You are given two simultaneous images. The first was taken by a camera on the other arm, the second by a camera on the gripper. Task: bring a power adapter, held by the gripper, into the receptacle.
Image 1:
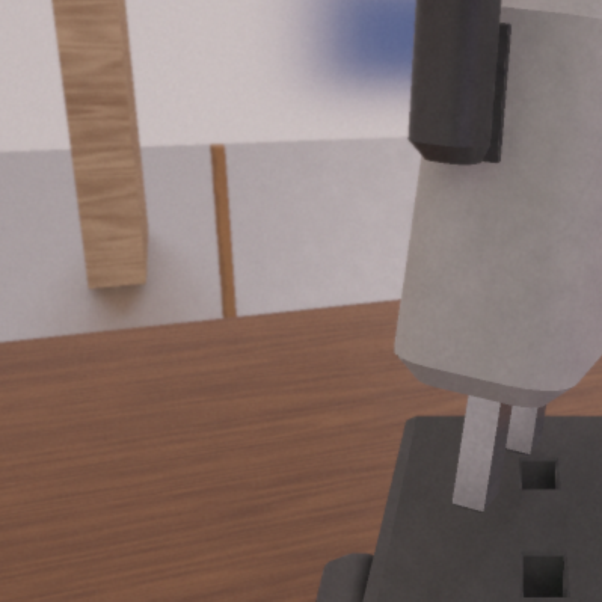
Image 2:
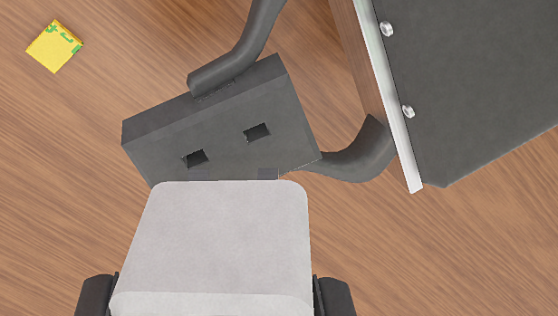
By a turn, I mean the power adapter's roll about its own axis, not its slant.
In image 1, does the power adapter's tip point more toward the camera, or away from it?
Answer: away
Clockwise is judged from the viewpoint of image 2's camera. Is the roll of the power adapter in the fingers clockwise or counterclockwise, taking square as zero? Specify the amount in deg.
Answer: counterclockwise, 7°
